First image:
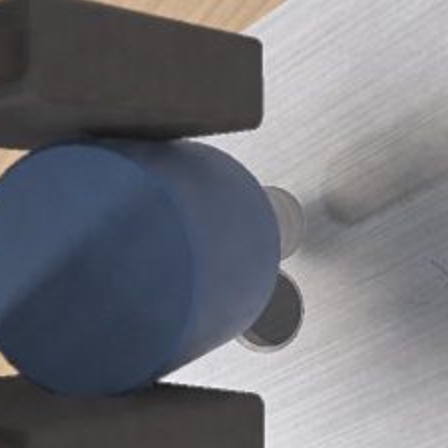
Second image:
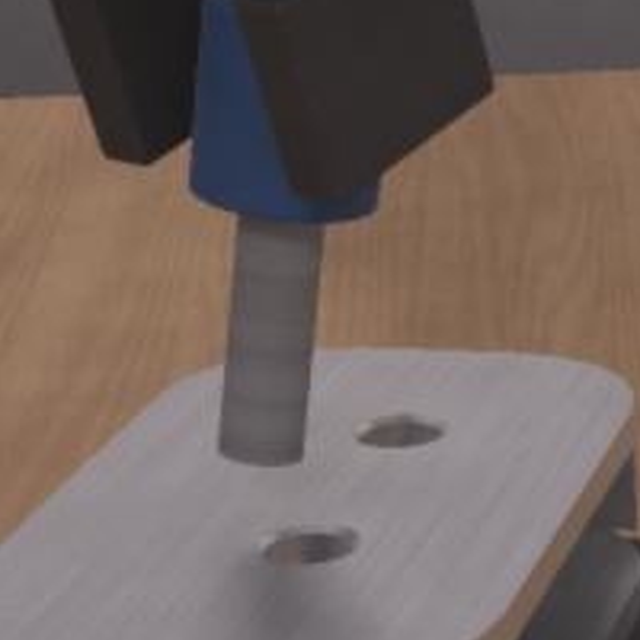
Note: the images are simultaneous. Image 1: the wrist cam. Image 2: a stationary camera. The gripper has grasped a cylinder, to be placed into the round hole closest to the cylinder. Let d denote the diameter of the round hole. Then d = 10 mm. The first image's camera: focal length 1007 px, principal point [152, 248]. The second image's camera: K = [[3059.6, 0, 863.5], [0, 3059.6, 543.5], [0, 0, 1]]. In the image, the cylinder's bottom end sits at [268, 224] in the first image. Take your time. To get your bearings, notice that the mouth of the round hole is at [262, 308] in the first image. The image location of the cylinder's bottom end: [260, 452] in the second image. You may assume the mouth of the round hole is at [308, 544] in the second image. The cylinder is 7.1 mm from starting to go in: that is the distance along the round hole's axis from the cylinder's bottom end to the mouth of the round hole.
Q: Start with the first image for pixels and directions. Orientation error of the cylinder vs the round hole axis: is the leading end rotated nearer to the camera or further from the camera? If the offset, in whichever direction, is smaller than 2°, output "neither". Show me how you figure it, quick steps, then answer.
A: If it were straight, the cylinder would be seen about 25° from end-on
It's seen about 17° from end-on
Its back end leans 25 - 17 = 8° nearer to the camera, so its leading end points further from the camera
Answer: further
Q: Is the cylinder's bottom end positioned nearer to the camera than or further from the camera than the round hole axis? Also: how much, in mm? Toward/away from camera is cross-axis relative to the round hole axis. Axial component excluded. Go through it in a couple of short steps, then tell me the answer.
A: The first image: leading end at [268, 224], round hole at [262, 308]
The second image: leading end at [260, 452], round hole at [308, 544]
Let g be the gap along the axis, d the offset away from the first image's camera, and s the offset downward in the first image
s ≈ -10.4 mm
In the first image it looks -1.7 mm out along the axis: 0.43 g + 0.9 d + 0.08 s = -1.7
In the second image it looks 10.4 mm out along the axis: 0.93 g - 0.26 d - 0.26 s = 10.4
Solving: g = 7.1 mm, d = -4.3 mm
Answer: 4.3 mm nearer
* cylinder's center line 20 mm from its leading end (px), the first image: [211, 238]
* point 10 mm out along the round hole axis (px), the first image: [226, 312]
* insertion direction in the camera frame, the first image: [0.53, 0.01, 0.85]
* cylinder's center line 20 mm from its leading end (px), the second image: [276, 276]
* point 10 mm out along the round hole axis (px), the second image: [300, 457]
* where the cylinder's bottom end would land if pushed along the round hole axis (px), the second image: [266, 512]
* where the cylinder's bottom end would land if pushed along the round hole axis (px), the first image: [292, 226]
